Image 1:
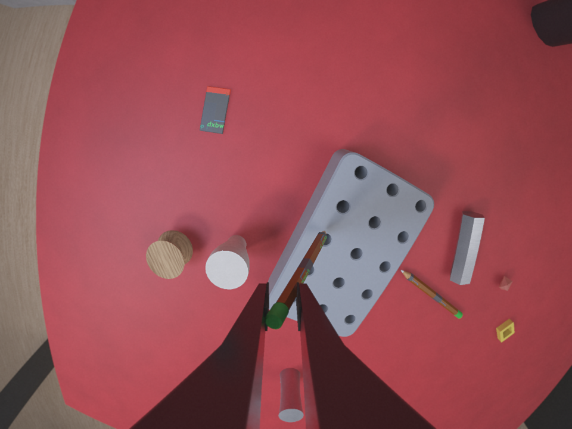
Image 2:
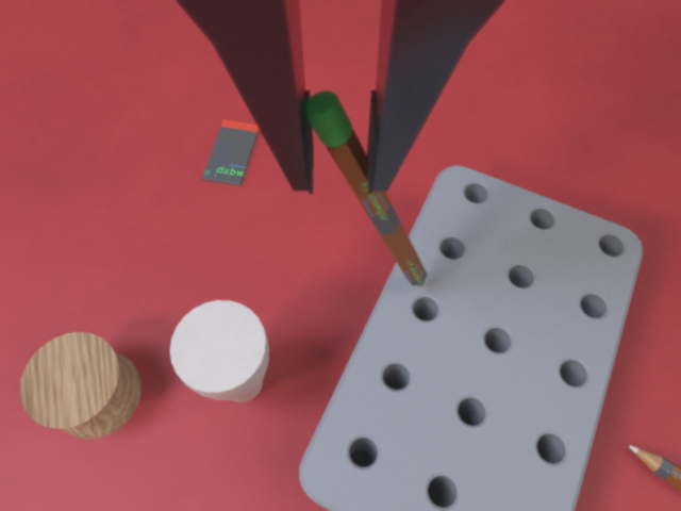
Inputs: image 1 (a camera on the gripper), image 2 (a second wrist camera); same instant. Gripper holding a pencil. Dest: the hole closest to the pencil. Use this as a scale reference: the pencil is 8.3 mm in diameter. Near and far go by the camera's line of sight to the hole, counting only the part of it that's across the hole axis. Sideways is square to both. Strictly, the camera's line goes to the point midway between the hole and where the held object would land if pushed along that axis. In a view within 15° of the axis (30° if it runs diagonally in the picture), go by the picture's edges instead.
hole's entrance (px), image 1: [325, 239]
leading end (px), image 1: [325, 230]
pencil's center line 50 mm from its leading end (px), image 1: [309, 258]
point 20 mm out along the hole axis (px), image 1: [329, 249]
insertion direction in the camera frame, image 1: [0.00, -0.30, 0.95]
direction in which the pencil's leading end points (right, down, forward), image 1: [0.32, -0.31, 0.90]
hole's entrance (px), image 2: [426, 308]
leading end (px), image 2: [422, 287]
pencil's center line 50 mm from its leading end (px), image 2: [393, 234]
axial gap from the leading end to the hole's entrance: 2.1 mm
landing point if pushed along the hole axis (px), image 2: [422, 289]
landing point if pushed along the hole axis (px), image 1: [324, 230]

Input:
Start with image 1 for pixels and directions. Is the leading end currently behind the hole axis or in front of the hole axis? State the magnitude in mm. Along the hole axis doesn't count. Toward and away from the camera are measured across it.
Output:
in front, 7.9 mm

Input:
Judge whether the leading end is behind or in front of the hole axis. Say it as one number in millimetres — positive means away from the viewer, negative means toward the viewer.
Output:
-7.9
